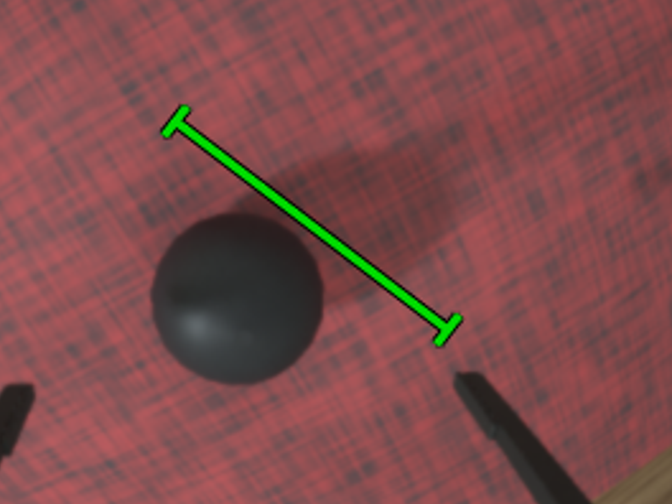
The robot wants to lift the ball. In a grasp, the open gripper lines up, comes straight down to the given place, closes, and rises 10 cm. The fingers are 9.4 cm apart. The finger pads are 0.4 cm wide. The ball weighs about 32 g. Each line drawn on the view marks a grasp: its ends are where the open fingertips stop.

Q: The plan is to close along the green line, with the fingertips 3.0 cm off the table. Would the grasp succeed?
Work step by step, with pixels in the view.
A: Open fingertips: [175, 121] and [447, 329]
Way in: clear.
Between the pads: nothing. They close 0.5 cm to the side of it.
Answer: No
